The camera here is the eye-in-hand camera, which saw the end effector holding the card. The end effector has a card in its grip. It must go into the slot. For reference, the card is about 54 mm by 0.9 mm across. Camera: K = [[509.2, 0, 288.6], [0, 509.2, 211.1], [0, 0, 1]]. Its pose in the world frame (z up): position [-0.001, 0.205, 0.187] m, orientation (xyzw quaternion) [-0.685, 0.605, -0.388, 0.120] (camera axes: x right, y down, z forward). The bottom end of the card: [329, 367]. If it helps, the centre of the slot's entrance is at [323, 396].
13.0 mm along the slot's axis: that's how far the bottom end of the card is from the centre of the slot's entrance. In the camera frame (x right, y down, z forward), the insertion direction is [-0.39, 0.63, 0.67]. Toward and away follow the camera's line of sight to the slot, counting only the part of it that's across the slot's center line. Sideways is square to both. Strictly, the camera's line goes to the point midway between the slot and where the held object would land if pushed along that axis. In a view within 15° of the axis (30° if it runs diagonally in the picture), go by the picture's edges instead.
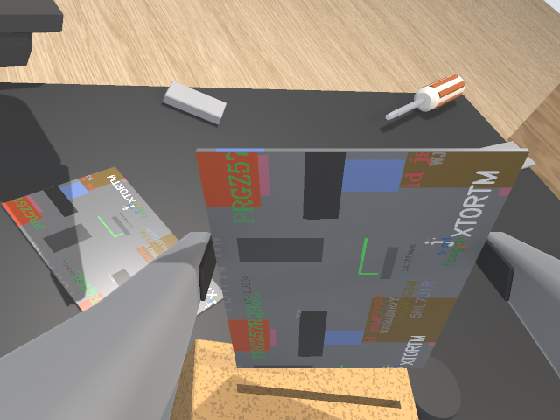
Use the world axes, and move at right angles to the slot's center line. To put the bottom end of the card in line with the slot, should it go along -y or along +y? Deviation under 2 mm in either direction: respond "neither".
-y
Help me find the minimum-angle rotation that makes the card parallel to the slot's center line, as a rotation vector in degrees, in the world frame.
[23, 3, 0]
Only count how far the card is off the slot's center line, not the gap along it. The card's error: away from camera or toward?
Toward the camera.
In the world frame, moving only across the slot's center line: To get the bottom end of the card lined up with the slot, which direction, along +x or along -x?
-x
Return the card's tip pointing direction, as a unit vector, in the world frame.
[0.04, -0.39, -0.92]
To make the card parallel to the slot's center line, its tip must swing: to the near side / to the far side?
near side
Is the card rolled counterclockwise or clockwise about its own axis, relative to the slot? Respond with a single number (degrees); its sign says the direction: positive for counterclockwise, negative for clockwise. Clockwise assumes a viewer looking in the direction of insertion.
-3.6
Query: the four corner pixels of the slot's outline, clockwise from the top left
[236, 383], [399, 400], [401, 408], [236, 392]
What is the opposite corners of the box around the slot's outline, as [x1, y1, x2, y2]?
[236, 383, 401, 408]
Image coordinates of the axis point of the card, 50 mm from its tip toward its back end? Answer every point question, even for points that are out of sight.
[344, 272]
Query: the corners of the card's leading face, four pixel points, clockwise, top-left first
[241, 365], [417, 365], [418, 368], [241, 368]
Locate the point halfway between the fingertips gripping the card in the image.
[345, 244]
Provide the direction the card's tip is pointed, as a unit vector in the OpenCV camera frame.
[0.00, 0.64, 0.76]
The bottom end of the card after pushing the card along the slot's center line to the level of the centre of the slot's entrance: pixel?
[311, 385]
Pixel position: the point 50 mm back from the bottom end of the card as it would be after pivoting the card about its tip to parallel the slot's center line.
[427, 272]
